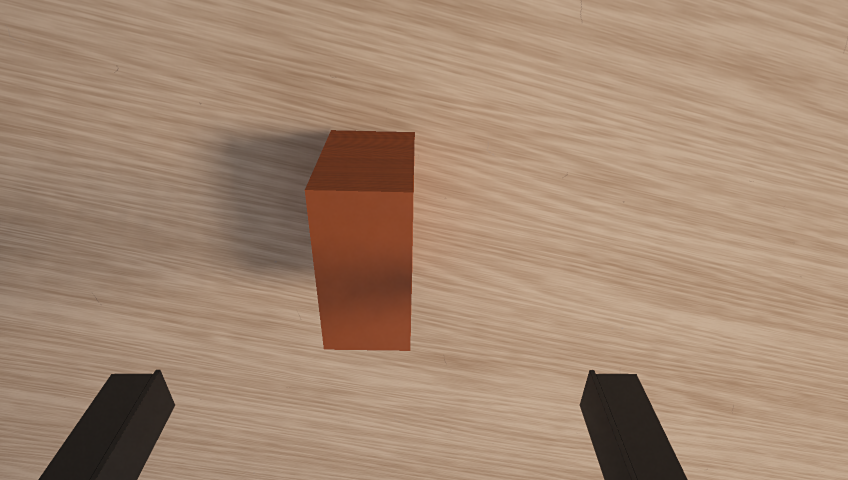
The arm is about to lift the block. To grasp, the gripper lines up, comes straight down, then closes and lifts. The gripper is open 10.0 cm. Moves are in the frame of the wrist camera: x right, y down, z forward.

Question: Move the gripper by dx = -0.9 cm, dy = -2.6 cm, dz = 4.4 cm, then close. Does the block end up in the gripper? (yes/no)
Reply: yes

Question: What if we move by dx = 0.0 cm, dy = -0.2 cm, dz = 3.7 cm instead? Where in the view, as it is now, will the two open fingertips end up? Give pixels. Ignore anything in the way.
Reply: [231, 345] and [544, 345]
